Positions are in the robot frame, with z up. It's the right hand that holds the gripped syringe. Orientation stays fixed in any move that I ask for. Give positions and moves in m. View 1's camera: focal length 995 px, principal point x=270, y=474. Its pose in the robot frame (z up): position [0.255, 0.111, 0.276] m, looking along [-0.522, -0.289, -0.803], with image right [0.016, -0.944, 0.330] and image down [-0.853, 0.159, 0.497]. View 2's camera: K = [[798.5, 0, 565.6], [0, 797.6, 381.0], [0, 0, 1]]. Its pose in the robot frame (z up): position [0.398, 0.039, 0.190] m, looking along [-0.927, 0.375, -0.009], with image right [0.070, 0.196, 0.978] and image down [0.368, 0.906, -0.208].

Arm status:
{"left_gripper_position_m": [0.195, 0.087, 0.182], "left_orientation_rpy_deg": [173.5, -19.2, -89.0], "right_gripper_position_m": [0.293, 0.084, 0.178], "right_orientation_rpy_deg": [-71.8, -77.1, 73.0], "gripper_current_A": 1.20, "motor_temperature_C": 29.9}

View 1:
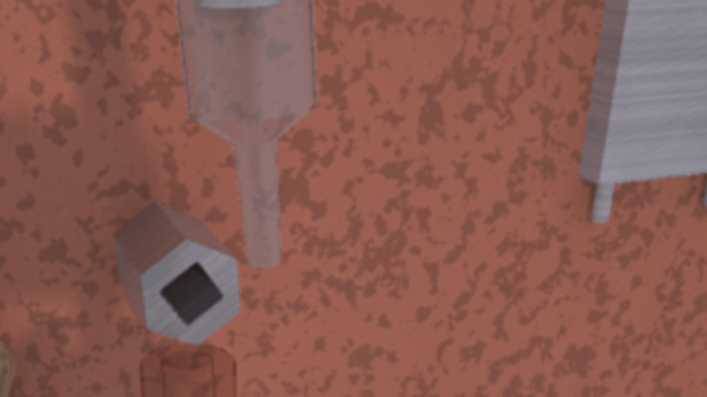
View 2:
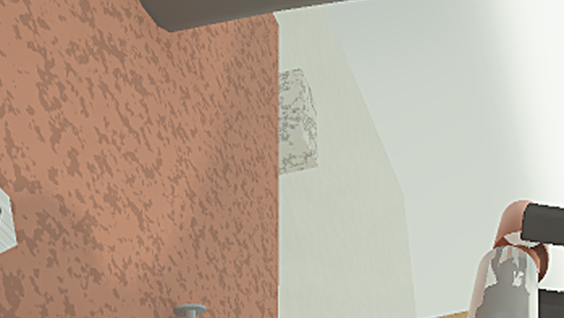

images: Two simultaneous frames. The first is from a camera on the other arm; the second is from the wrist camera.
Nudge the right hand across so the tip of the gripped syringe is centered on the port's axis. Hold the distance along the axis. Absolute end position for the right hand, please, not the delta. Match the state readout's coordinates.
[0.293, 0.093, 0.178]
